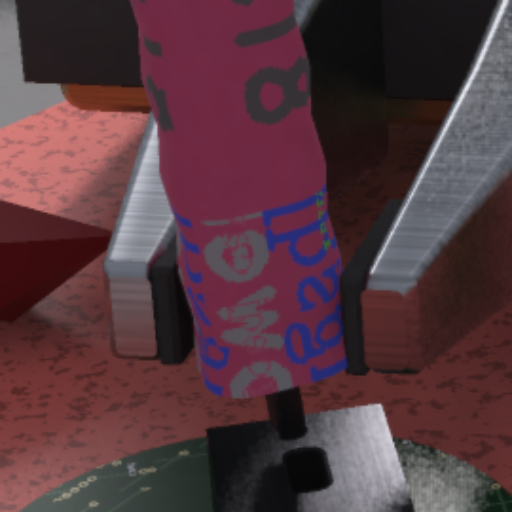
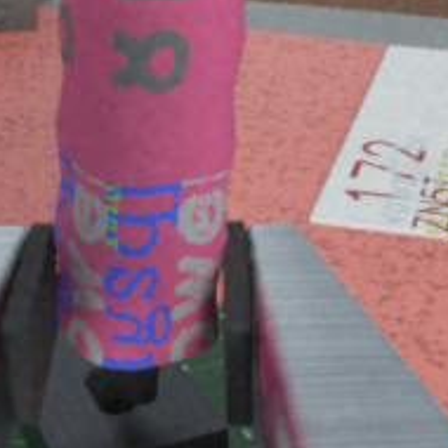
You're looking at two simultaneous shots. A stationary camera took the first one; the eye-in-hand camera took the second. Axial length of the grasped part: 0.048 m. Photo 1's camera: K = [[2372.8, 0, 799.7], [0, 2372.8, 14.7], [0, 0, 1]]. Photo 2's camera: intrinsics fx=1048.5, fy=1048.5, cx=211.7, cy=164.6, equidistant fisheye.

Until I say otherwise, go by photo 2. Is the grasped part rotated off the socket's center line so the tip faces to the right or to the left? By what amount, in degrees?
Left, 5°
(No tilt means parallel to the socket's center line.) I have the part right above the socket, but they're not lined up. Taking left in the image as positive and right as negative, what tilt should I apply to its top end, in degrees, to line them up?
5°
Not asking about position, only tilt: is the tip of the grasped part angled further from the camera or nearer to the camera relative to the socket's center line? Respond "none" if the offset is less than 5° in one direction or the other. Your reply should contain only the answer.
none
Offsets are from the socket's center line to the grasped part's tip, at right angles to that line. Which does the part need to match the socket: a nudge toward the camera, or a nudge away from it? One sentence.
It needs a nudge away from the camera.
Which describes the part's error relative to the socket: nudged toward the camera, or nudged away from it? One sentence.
It's nudged toward the camera.
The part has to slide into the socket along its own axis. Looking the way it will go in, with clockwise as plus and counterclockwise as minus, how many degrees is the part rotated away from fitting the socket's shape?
-6°
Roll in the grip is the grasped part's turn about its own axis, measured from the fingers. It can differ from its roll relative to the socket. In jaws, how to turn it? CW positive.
+30°
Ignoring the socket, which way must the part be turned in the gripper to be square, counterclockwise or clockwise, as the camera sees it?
It must be turned clockwise in the gripper.
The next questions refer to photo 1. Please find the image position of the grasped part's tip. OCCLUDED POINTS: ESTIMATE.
[288, 424]
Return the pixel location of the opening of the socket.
[307, 469]
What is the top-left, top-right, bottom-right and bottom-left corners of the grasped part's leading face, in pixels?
[266, 412], [293, 404], [309, 436], [282, 444]
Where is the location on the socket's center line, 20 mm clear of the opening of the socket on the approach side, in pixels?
[292, 265]
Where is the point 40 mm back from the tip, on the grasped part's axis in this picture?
[214, 9]
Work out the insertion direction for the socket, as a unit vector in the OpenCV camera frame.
[-0.01, 0.94, 0.33]
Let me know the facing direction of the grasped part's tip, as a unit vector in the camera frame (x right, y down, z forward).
[0.08, 0.93, 0.35]
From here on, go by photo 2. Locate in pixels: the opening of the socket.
[109, 389]
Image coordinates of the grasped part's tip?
[132, 386]
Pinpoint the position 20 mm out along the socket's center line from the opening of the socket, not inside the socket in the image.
[96, 206]
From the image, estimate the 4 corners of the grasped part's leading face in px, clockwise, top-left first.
[105, 370], [128, 365], [160, 402], [136, 408]
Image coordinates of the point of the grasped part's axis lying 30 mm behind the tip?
[147, 79]
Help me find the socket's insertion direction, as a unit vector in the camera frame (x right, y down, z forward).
[0.01, 0.91, 0.41]
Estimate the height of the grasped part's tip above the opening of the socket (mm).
2.7 mm
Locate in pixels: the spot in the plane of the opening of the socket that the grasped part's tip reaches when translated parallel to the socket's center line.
[133, 408]
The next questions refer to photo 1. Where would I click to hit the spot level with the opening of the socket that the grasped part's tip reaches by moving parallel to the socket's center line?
[290, 450]
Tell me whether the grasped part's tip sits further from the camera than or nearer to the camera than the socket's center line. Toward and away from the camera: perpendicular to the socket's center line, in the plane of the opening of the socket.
Further
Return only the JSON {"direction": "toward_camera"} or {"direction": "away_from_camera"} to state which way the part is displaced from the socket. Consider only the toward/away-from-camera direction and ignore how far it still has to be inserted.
{"direction": "away_from_camera"}
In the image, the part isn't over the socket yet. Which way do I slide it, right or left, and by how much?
Right, 1.4 mm
